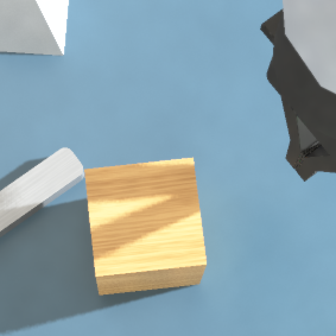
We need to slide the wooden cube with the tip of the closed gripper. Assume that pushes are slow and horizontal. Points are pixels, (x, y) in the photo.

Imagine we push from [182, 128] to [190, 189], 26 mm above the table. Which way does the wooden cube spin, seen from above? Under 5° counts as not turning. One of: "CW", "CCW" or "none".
CW

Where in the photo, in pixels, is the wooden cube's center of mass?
[144, 229]

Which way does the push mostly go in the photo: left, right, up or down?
down
